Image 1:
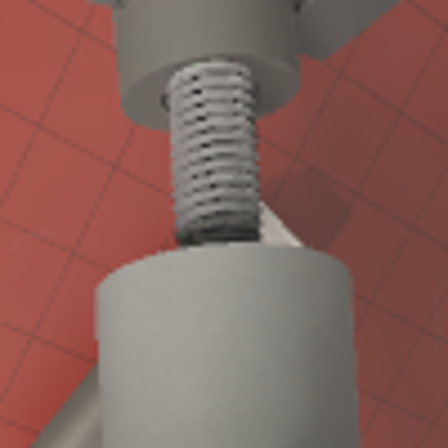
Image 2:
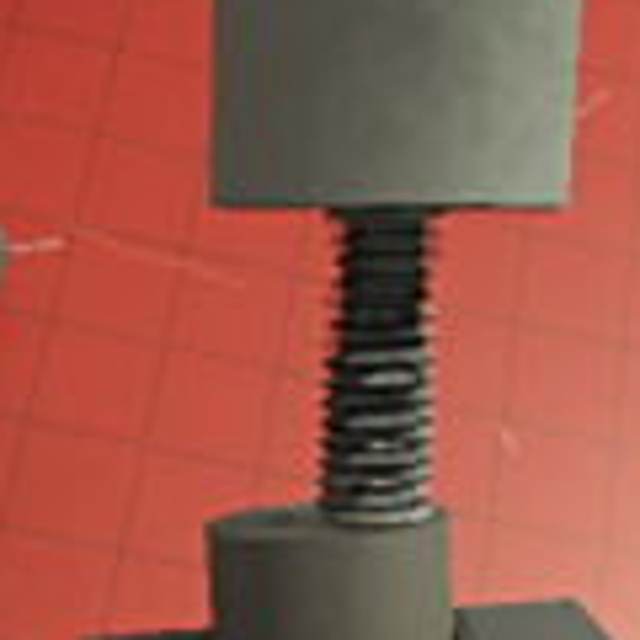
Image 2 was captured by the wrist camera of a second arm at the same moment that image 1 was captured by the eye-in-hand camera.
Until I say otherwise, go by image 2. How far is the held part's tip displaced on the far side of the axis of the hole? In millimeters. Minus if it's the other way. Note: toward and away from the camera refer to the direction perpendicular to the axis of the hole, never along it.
-3.0

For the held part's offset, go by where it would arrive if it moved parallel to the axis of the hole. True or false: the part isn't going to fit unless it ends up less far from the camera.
False

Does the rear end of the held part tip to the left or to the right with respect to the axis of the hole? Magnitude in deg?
5° right

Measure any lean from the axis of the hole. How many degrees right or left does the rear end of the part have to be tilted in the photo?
5° left.

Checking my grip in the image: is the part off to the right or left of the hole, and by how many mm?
Right, 3.1 mm

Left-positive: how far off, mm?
-3.1 mm
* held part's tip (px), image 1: [211, 80]
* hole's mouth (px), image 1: [210, 95]
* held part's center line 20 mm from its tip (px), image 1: [222, 294]
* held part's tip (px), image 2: [372, 515]
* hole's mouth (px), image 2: [325, 517]
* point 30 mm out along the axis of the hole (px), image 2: [303, 53]
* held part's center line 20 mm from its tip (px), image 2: [385, 202]
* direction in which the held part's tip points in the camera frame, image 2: [0.00, 0.96, 0.27]
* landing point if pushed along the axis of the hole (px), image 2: [372, 521]
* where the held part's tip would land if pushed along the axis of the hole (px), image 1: [210, 76]

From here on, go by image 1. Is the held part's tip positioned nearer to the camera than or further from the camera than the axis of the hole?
nearer

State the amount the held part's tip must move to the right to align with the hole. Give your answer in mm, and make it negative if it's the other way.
-0.2
